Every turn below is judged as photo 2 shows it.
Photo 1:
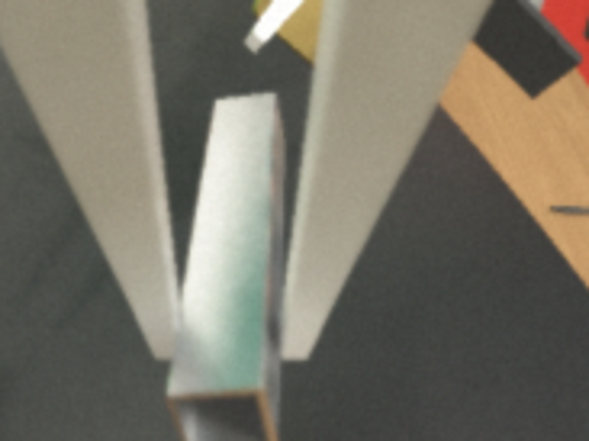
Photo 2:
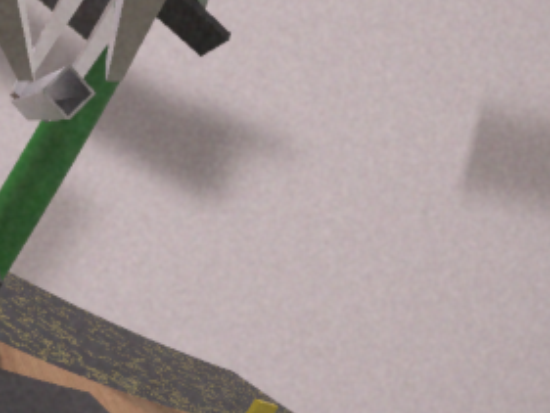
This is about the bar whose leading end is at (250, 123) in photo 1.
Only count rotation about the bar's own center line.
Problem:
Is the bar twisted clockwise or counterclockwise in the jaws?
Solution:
clockwise
